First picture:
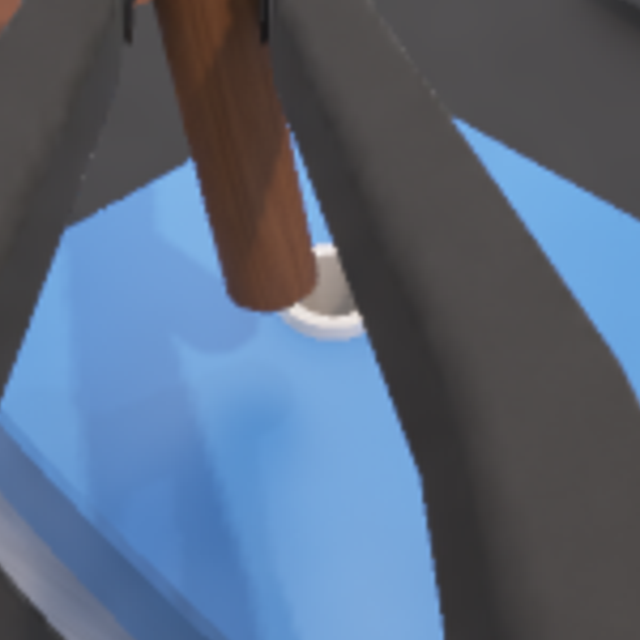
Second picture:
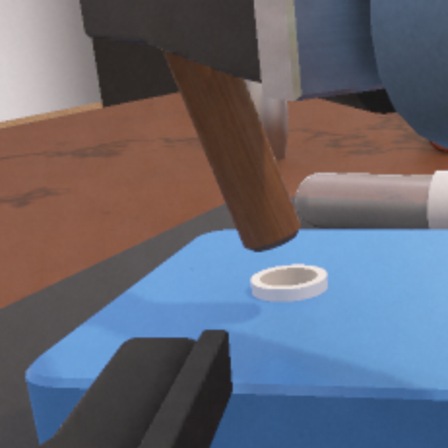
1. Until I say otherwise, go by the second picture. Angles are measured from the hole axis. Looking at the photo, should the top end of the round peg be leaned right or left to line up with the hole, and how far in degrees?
Right, 16°
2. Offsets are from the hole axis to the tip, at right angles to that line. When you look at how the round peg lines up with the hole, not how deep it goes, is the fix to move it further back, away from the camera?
Yes
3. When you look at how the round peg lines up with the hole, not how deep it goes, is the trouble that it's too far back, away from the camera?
No
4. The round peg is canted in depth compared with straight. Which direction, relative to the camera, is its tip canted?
Toward the camera
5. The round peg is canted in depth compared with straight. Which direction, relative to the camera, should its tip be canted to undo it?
Away from the camera
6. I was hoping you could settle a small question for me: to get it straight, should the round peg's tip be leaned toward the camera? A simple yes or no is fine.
No
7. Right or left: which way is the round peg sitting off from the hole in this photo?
left
